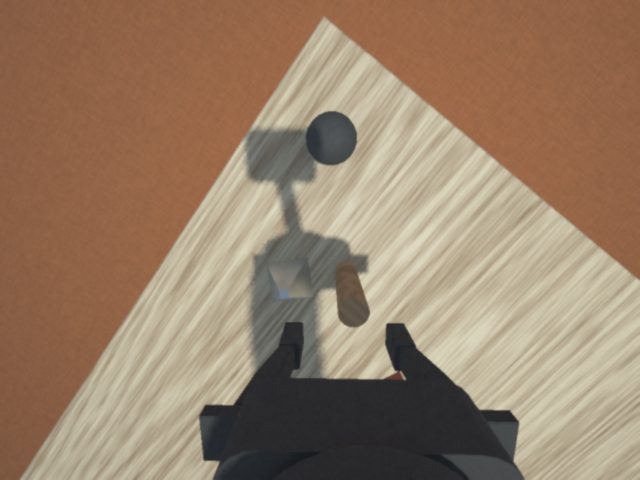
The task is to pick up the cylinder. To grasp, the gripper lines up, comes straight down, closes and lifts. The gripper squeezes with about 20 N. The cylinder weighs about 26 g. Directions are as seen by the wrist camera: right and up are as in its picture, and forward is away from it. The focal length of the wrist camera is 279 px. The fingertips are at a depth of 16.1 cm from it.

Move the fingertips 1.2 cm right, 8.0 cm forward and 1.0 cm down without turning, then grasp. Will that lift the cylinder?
No

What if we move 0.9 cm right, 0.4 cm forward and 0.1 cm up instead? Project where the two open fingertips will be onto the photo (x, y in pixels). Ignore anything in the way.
[320, 330] and [399, 331]

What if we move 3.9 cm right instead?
[370, 333] and [452, 334]

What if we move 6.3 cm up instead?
[303, 226] and [385, 225]

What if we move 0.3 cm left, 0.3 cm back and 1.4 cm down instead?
[299, 359] and [381, 360]

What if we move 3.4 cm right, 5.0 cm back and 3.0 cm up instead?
[381, 300] and [500, 301]

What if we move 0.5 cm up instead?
[303, 325] and [385, 326]

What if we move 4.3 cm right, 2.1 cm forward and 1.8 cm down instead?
[371, 350] and [444, 350]

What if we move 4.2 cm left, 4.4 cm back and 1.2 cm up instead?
[197, 339] and [308, 341]
